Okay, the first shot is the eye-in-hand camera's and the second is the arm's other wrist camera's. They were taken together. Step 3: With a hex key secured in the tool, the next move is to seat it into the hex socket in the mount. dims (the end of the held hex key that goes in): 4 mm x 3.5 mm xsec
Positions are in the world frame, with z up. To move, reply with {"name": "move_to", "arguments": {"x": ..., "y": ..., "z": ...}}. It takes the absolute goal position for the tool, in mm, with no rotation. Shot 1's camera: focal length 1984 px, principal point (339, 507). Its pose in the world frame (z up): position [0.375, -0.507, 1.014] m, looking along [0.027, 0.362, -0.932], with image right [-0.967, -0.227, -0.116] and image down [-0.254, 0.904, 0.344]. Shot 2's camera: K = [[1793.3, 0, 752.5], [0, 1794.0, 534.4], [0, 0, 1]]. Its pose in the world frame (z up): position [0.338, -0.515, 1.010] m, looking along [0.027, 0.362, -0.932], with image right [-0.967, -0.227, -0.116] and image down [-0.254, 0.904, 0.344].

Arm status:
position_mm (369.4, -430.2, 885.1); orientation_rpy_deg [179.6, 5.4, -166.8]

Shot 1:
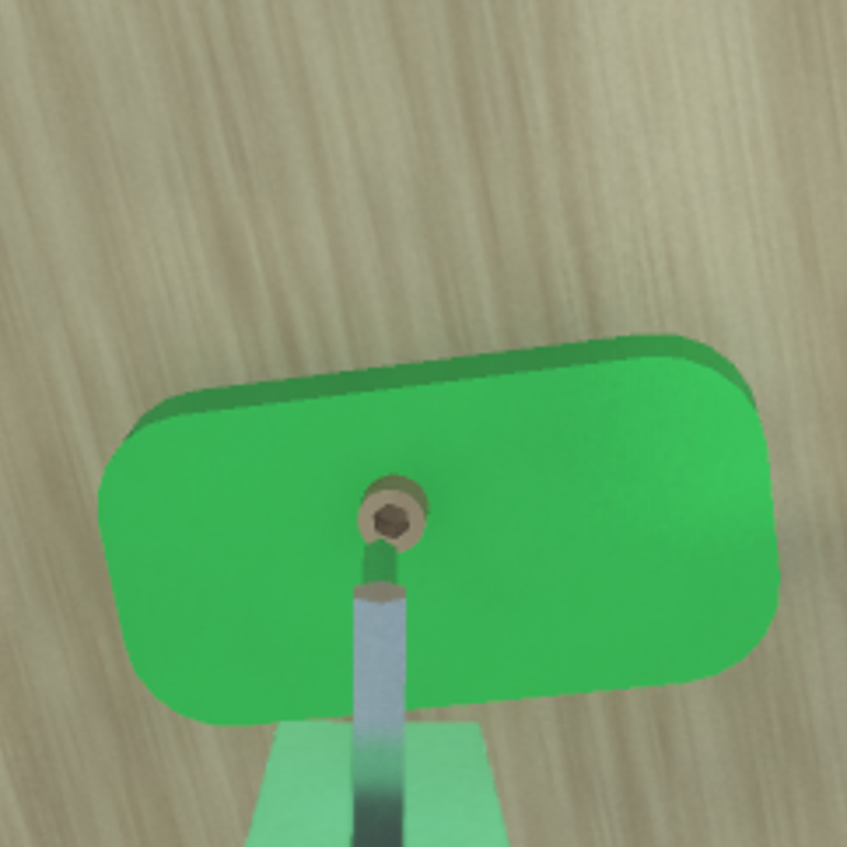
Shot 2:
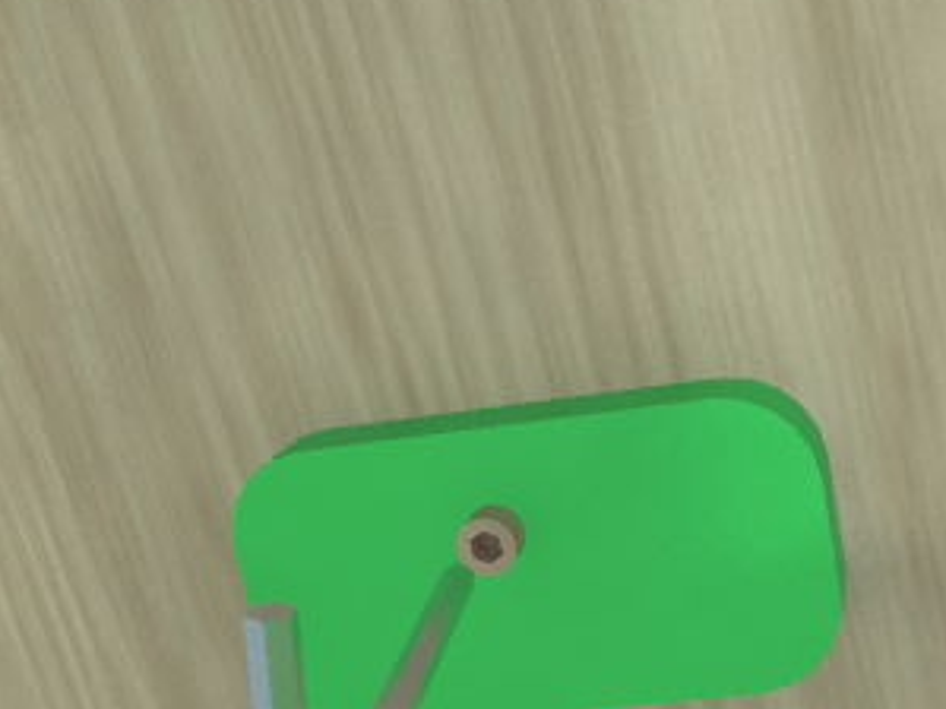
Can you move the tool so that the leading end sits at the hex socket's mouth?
{"name": "move_to", "arguments": {"x": 369.2, "y": -429.6, "z": 873.6}}

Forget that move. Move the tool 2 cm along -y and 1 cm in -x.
{"name": "move_to", "arguments": {"x": 359.4, "y": -450.2, "z": 885.1}}

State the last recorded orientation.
[179.6, 5.4, -166.8]
